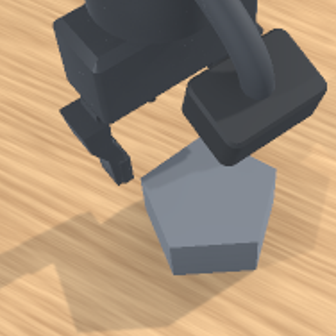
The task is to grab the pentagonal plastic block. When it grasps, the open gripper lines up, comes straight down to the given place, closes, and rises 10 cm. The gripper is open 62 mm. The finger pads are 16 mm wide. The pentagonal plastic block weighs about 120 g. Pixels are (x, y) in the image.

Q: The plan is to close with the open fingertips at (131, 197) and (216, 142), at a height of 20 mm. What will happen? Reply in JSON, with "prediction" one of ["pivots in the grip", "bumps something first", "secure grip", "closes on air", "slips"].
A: {"prediction": "secure grip"}
